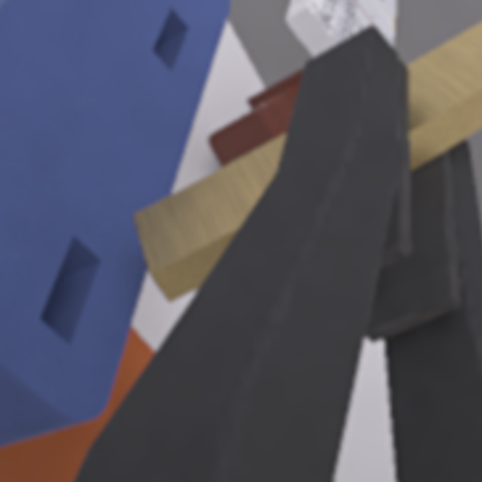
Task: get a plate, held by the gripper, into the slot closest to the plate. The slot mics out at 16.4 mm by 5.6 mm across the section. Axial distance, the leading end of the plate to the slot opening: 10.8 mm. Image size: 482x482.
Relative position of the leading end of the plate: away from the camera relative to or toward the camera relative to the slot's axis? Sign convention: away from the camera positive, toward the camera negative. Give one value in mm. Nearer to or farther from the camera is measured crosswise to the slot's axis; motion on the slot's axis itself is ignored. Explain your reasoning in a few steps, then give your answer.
Tip at [149, 257], slot at [71, 288]
Gap along the axis ≈ 10.8 mm
Pushed straight in, it lands at [92, 282]
Its miss has a component of 21.4 px away from the camera
Scale that way ≈ 4.65 px/mm
Offset = 21.4 / 4.65 = 4.6 mm
So: 4.6
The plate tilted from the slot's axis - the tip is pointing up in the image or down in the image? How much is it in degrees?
2 degrees down
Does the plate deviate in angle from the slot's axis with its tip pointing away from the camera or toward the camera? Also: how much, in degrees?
29 degrees toward
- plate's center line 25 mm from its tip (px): [314, 169]
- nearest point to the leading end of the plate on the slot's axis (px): [128, 262]
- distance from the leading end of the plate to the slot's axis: 4.6 mm
